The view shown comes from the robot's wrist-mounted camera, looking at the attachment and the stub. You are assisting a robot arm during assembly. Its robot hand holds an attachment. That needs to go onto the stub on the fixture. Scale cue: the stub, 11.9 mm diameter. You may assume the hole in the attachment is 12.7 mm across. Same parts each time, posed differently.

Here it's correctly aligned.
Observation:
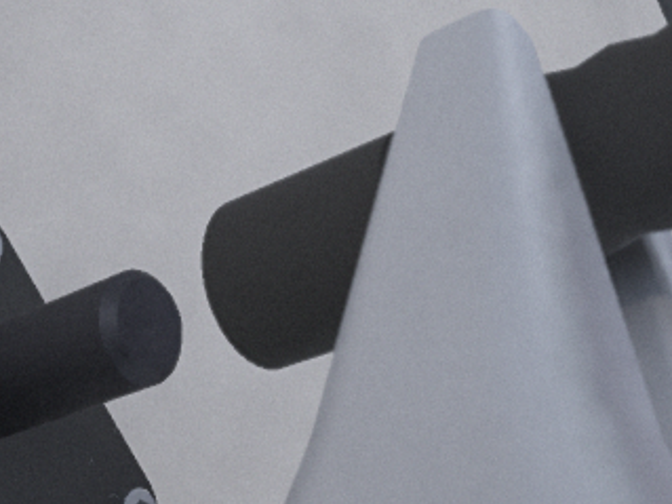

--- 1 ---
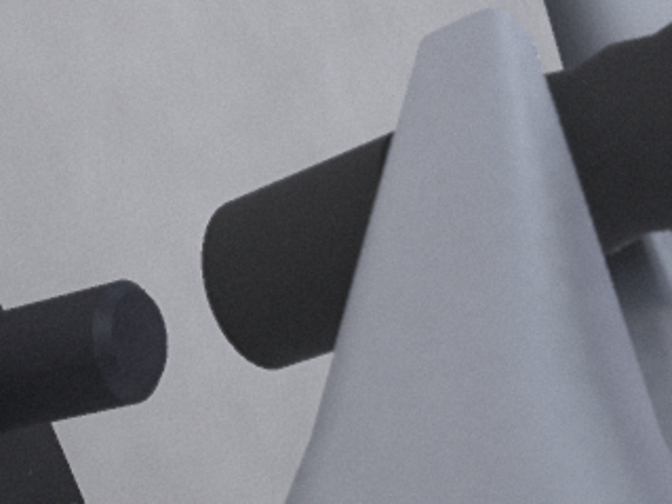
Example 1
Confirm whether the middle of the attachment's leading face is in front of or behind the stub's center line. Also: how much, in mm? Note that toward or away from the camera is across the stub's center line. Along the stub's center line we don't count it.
behind, 1.5 mm

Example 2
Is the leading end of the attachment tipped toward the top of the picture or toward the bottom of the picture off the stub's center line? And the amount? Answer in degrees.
down, 5°

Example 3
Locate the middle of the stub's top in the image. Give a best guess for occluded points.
(140, 337)

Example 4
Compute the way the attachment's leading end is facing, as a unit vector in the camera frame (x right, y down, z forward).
[-0.82, 0.41, 0.40]

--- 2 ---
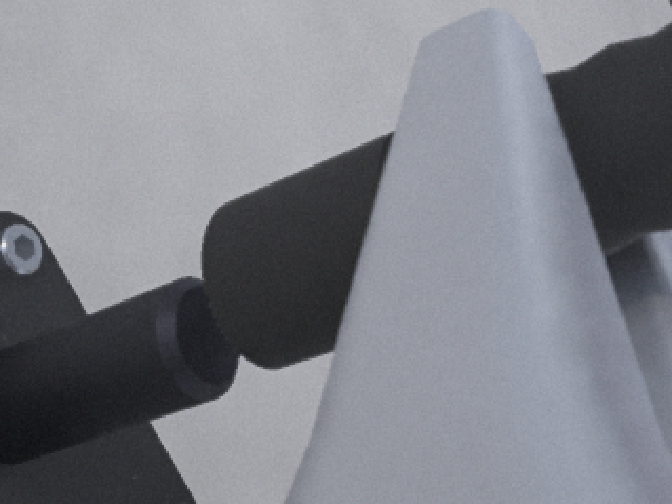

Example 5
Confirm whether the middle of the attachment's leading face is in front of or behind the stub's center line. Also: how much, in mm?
behind, 2.0 mm

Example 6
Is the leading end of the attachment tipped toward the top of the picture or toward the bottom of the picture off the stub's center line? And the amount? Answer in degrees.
0°

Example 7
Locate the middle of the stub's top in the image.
(209, 333)

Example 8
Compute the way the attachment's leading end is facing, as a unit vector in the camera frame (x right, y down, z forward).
[-0.82, 0.41, 0.40]
